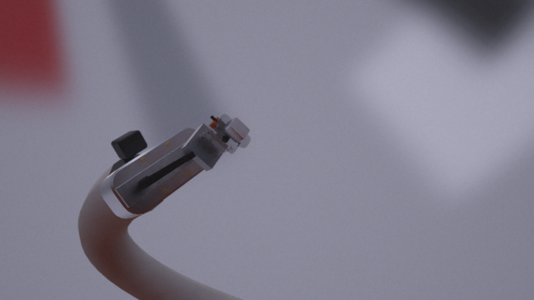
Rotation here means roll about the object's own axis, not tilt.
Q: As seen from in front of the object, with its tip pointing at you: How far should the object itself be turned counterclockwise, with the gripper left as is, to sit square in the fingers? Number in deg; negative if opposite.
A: -16
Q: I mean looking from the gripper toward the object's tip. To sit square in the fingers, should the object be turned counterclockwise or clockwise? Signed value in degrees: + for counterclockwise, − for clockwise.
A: 16
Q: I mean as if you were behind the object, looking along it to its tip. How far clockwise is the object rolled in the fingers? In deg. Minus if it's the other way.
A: 16
